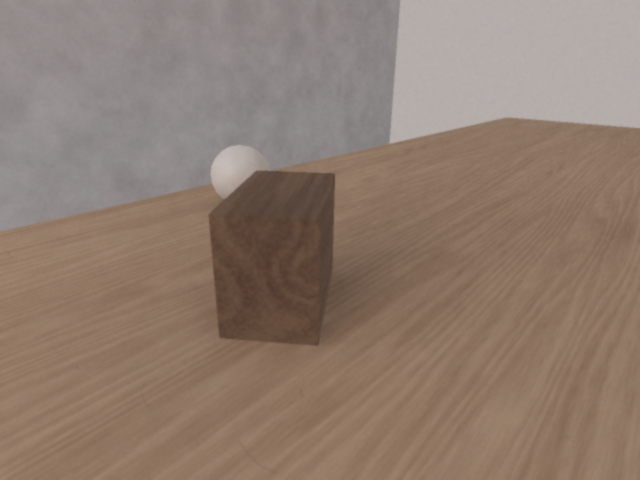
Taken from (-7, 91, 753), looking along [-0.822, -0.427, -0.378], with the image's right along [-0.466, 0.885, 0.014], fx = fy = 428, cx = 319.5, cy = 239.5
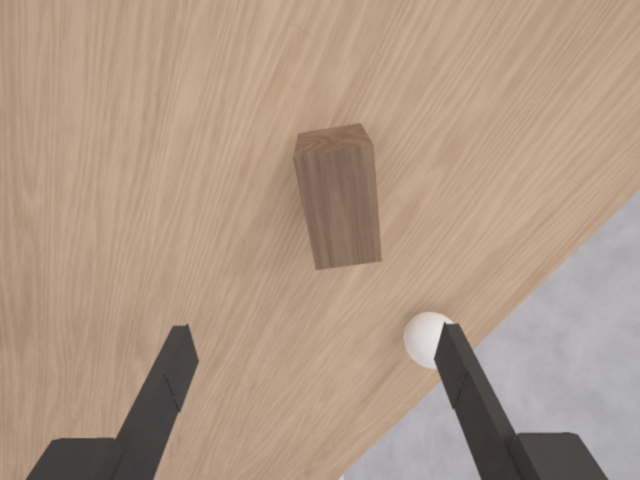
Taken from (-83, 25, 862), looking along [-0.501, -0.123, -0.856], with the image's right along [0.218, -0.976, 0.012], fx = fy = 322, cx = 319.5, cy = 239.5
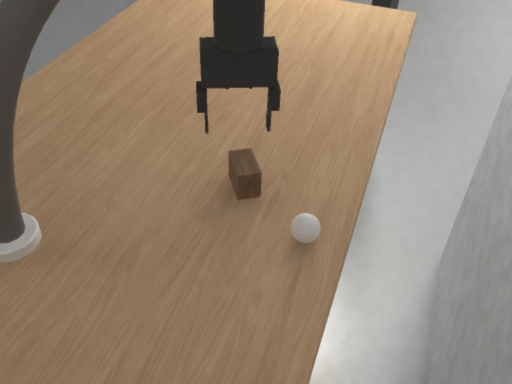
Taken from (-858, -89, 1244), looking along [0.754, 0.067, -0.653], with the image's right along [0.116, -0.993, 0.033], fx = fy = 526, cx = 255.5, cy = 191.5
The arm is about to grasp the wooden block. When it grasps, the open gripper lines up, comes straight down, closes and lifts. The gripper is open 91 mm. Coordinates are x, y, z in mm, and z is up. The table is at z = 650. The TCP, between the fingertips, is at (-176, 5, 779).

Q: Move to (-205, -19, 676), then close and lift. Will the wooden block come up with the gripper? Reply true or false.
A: false
